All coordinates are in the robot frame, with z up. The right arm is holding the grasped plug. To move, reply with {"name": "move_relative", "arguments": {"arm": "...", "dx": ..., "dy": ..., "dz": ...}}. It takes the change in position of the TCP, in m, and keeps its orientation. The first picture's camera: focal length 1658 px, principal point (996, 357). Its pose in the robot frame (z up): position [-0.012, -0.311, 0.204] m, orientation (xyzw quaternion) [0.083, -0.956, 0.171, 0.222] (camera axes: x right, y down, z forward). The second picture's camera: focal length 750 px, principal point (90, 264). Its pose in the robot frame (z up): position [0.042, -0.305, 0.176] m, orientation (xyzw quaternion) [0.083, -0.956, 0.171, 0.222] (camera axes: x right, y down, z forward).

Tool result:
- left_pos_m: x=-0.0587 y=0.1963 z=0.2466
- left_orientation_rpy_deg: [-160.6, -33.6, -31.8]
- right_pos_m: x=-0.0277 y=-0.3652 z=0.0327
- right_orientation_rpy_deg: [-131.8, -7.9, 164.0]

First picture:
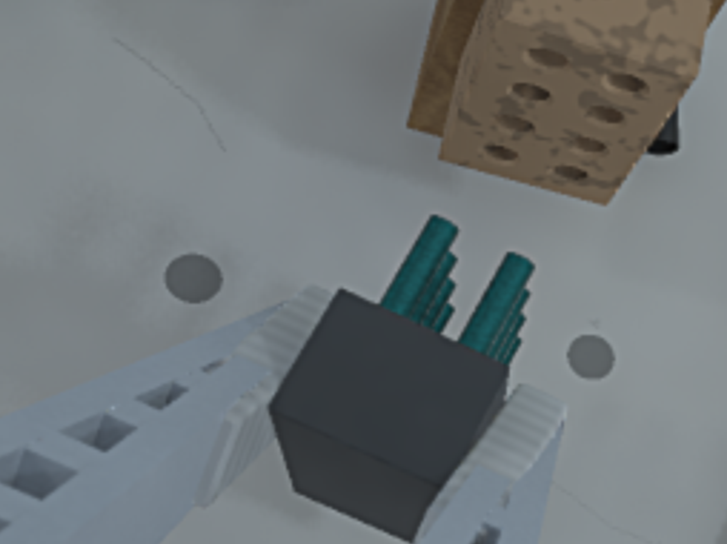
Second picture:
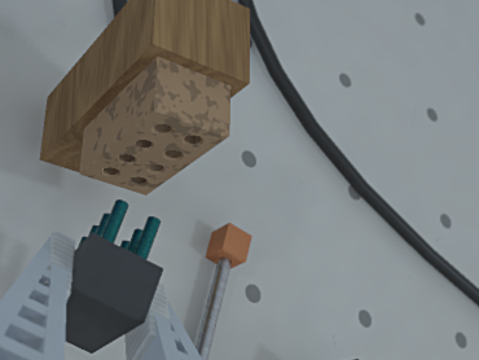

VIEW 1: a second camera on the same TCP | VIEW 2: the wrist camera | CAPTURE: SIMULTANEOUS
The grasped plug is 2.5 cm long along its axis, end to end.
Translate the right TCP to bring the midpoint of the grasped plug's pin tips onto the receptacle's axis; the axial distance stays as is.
{"name": "move_relative", "arguments": {"arm": "right", "dx": -0.0040, "dy": 0.0000, "dz": 0.0053}}
